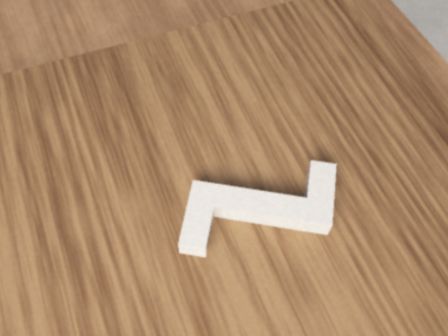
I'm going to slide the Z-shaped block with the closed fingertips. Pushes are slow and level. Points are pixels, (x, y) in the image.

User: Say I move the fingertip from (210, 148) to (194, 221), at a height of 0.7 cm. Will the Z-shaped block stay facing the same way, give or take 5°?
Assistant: No.
